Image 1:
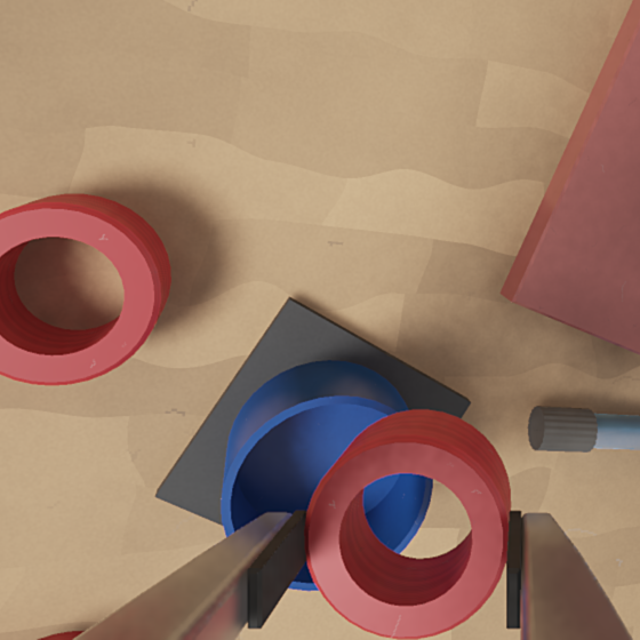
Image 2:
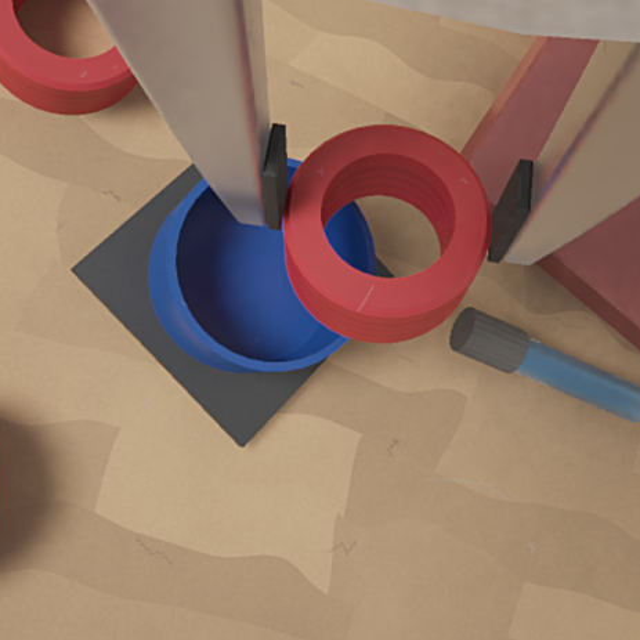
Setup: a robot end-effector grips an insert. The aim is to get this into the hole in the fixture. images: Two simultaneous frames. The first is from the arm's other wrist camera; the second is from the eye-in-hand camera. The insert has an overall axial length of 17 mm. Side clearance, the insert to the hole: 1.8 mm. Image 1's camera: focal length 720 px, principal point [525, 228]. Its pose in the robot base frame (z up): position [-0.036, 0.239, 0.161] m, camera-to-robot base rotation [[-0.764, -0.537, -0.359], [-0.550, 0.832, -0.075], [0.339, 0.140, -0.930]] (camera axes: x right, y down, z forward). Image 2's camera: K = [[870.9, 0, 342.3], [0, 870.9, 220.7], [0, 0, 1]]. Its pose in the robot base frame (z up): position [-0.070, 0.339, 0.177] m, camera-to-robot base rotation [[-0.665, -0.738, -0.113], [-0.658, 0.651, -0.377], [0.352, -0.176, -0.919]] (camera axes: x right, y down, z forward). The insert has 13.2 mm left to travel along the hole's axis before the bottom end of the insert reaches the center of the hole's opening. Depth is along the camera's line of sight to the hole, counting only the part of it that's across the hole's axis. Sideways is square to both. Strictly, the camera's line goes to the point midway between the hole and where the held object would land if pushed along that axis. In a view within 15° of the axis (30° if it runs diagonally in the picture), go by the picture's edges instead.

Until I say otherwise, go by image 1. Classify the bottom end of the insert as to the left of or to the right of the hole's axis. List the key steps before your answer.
Leading end at [421, 499], hole at [332, 494]
Gap along the axis ≈ 13.2 mm
Pushed straight in, it lands at [407, 467]
Its miss has a component of 80.2 px to the right
Scale that way ≈ 5.32 px/mm
Offset = 80.2 / 5.32 = 15.1 mm
Answer: right

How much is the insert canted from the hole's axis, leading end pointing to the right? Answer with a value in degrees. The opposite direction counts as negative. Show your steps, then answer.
Leading end at [421, 499]
10 mm back along its center line: [412, 522]
If it were straight, that would be at [433, 528]
The difference has a component of 17.9 px to the left
At about 6.1 px/mm, that's 17.9 / 6.1 = 2.9 mm
Its tail end leans asin(2.9 / 10) = 17° that way, so its leading end points to the right
Answer: +17

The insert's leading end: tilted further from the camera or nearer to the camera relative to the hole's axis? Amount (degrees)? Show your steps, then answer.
Leading end at [421, 499]
10 mm back along its center line: [412, 522]
If it were straight, that would be at [433, 528]
The difference has a component of 11.6 px nearer to the camera
At about 5.27 px/mm, that's 11.6 / 5.27 = 2.2 mm
Its tail end leans asin(2.2 / 10) = 13° that way, so its leading end points further from the camera
Answer: 13° further

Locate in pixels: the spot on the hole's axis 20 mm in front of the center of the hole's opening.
[342, 552]

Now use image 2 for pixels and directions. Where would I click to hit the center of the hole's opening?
[276, 261]

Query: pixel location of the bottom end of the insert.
[379, 251]

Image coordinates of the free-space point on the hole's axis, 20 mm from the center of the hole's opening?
[310, 244]

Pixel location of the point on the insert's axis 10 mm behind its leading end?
[384, 230]

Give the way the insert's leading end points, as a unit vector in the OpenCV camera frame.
[-0.04, 0.38, 0.92]

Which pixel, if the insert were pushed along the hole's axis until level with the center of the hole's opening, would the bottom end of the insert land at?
[352, 261]
